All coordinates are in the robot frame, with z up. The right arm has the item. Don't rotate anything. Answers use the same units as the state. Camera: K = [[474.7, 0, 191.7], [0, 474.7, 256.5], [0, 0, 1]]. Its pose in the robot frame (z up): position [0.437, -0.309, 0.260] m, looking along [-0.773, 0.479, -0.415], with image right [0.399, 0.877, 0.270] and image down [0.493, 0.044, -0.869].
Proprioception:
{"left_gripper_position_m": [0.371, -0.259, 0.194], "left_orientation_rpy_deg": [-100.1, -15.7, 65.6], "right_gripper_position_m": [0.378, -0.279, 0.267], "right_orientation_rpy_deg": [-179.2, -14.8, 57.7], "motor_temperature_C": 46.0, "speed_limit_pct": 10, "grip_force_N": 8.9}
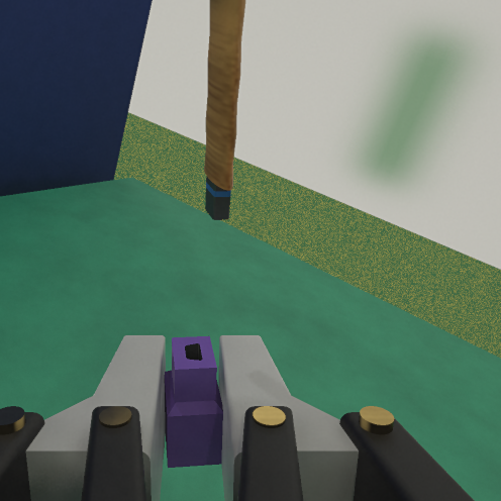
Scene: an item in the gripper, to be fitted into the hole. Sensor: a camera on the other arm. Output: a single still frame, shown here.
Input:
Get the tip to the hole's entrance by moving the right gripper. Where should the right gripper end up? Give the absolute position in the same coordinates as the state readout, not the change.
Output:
[0.380, -0.276, 0.240]

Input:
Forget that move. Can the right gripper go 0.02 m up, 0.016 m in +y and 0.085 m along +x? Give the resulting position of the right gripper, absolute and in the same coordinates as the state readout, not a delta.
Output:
[0.463, -0.263, 0.287]
